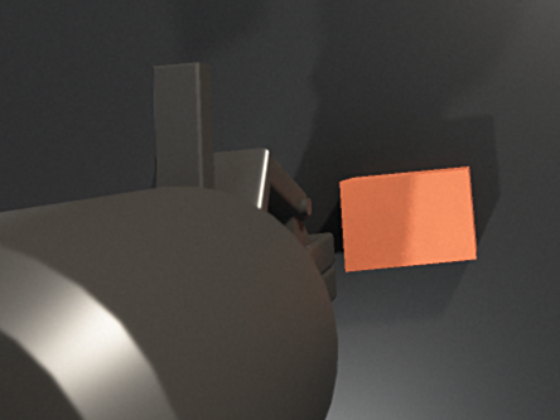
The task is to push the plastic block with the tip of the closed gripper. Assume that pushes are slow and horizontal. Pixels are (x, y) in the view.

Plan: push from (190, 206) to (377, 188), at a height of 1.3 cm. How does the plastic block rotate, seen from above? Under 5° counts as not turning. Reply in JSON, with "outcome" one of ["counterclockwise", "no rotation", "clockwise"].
{"outcome": "clockwise"}

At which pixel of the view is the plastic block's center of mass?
(411, 216)

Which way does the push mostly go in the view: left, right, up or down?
right
